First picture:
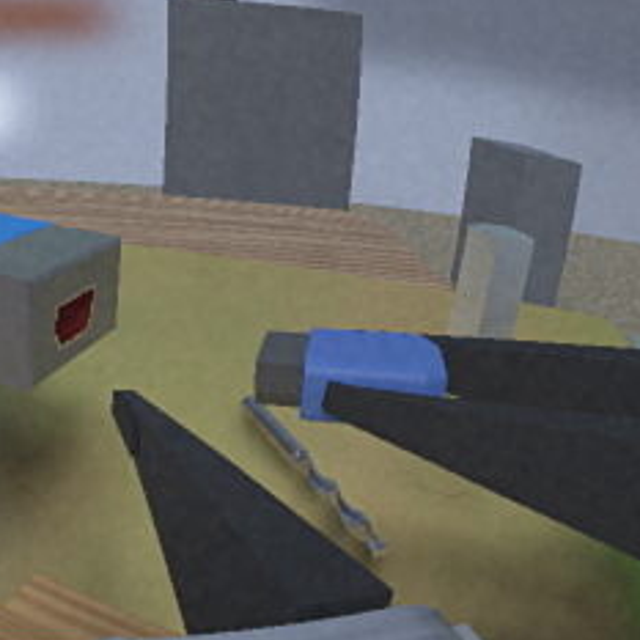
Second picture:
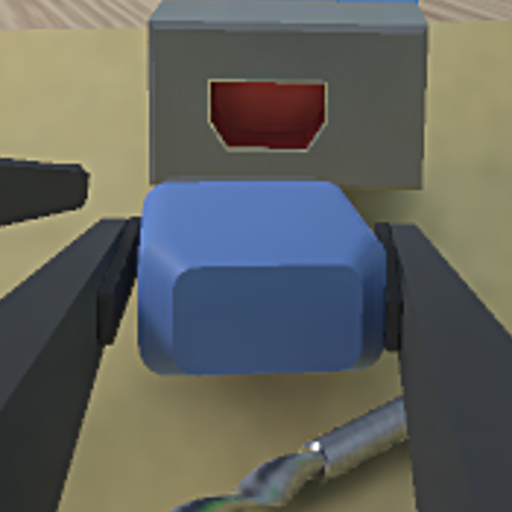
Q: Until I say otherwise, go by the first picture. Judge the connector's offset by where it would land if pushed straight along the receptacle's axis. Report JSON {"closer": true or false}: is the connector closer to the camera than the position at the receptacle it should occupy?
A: {"closer": true}

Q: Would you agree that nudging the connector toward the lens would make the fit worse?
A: Yes

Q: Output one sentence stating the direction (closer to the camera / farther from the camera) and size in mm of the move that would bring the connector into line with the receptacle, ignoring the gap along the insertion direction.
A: Move it 2.0 mm farther from the camera.

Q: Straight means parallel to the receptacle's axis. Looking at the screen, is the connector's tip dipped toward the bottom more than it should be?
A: Yes

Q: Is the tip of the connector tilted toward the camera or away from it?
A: toward
